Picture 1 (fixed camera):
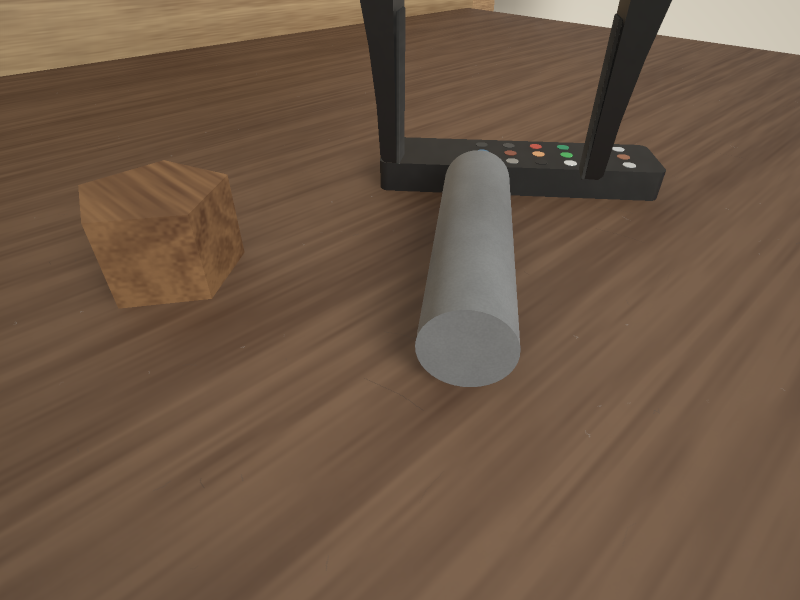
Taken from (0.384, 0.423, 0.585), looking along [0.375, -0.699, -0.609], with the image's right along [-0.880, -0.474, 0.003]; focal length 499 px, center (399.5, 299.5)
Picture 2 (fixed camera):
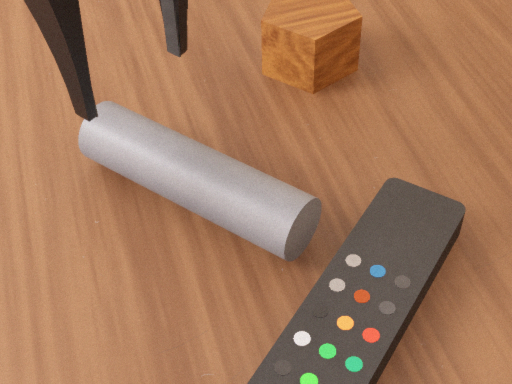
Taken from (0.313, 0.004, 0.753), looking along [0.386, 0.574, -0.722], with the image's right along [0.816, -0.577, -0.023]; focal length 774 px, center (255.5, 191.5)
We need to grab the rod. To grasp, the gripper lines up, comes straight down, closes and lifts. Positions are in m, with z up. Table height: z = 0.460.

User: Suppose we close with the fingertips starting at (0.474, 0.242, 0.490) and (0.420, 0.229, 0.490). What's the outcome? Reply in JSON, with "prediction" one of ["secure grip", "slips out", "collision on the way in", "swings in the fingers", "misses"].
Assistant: {"prediction": "slips out"}
